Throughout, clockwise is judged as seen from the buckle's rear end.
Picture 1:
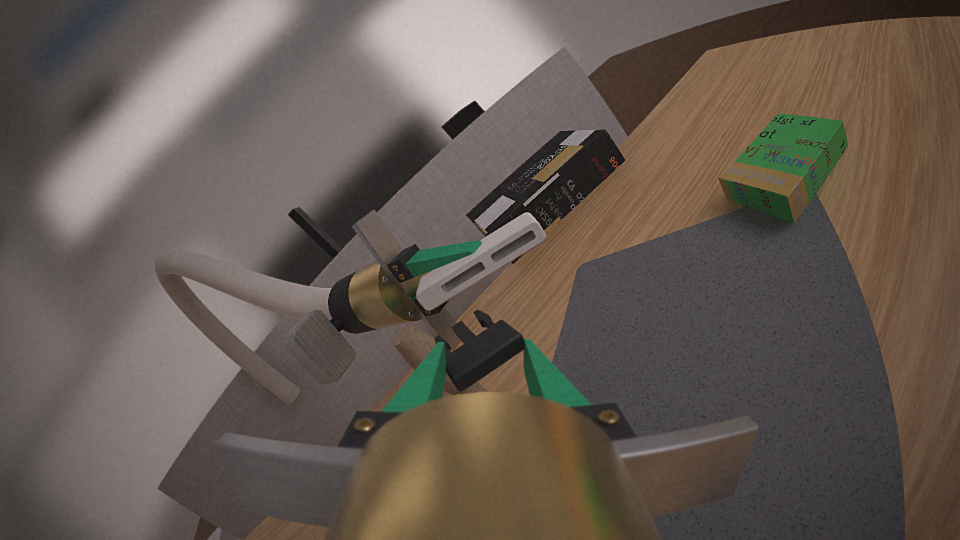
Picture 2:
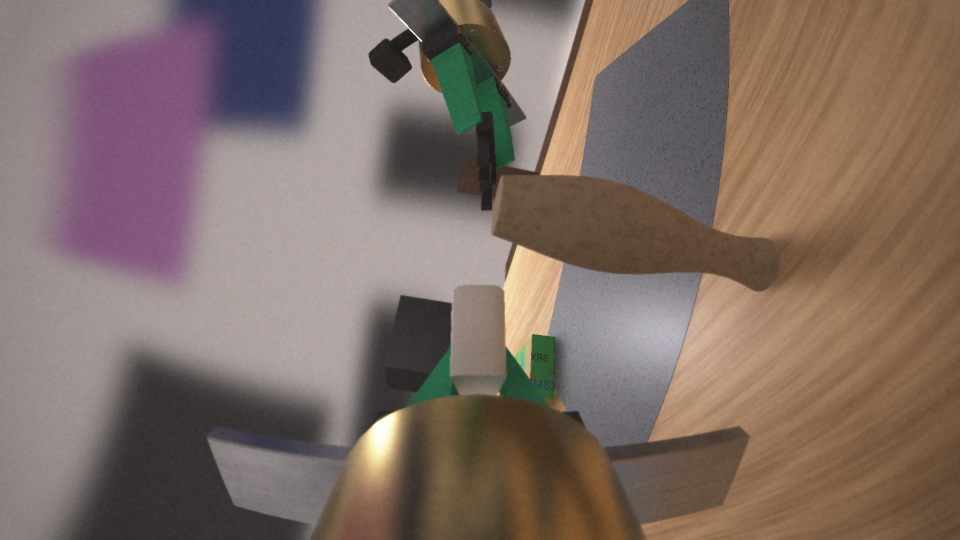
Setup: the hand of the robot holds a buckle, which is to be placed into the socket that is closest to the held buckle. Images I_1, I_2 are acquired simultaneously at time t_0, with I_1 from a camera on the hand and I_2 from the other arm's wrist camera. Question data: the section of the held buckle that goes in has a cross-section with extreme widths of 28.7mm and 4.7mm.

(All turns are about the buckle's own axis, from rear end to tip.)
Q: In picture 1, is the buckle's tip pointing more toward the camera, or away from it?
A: away
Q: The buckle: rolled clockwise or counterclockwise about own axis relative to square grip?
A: counterclockwise
